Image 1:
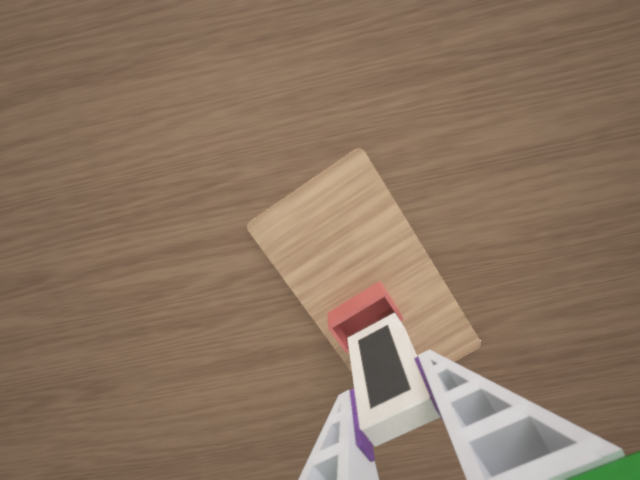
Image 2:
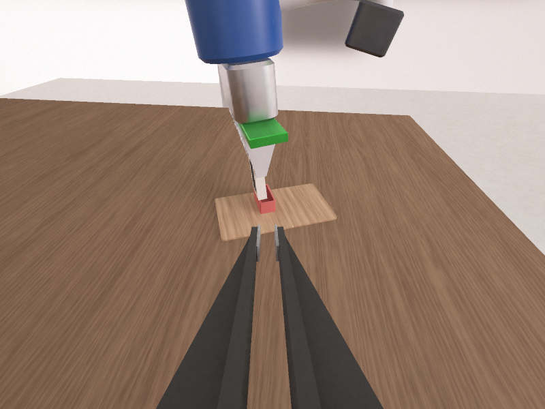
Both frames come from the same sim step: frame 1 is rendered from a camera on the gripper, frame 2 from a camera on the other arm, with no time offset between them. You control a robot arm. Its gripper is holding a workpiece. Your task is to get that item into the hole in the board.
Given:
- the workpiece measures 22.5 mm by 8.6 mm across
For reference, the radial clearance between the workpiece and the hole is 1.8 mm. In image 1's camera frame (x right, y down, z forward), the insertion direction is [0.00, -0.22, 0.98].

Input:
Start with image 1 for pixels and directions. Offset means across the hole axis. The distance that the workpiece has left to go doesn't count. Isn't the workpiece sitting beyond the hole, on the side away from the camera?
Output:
Yes
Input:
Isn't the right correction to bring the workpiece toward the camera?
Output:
Yes
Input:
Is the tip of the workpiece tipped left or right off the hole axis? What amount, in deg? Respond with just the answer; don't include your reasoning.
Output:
Right, 2°
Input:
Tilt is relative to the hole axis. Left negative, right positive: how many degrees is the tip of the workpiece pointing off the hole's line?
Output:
2°
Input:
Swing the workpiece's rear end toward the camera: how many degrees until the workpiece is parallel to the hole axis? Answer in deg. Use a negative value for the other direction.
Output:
6
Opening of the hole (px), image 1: (365, 323)
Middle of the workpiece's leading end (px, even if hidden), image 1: (375, 332)
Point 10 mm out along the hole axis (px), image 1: (369, 335)
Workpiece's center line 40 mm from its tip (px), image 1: (399, 415)
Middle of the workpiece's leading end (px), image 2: (260, 193)
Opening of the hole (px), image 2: (264, 193)
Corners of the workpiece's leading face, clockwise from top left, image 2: (254, 188), (261, 186), (266, 198), (258, 200)
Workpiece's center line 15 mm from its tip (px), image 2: (258, 180)
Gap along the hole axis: 2.4 mm
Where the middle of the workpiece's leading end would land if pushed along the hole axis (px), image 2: (260, 195)
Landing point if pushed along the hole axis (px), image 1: (374, 329)
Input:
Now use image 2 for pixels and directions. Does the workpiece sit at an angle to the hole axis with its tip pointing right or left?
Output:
Right
